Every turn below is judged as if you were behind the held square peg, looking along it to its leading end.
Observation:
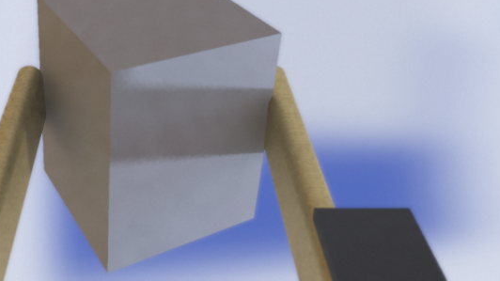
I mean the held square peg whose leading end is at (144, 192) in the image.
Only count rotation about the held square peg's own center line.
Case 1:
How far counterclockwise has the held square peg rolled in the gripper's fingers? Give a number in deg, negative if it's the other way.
+29
